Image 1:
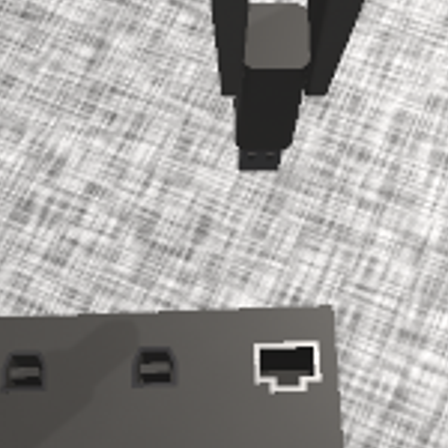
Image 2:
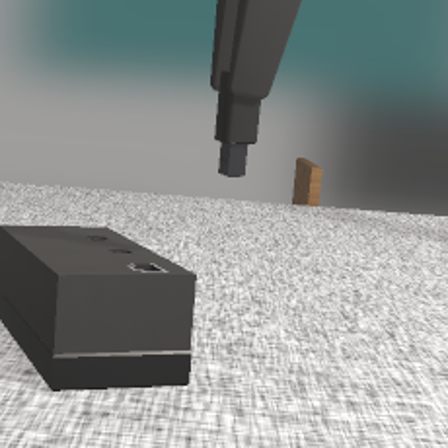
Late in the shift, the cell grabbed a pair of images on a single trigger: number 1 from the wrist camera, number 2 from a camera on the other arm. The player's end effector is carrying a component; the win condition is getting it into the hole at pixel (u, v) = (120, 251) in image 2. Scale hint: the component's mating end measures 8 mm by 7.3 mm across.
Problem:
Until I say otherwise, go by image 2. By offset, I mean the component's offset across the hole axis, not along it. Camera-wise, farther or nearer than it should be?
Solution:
Nearer
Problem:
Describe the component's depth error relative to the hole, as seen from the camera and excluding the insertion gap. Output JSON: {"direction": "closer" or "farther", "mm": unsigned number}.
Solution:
{"direction": "closer", "mm": 9.0}
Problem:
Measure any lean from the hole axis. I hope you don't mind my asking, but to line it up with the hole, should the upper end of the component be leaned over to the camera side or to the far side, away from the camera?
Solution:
Far side
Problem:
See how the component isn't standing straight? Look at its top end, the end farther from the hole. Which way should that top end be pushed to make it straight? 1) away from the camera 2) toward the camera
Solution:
1
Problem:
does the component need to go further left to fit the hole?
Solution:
yes
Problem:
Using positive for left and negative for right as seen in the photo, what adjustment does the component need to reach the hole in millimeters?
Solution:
+38.6 mm
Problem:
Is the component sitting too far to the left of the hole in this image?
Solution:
No
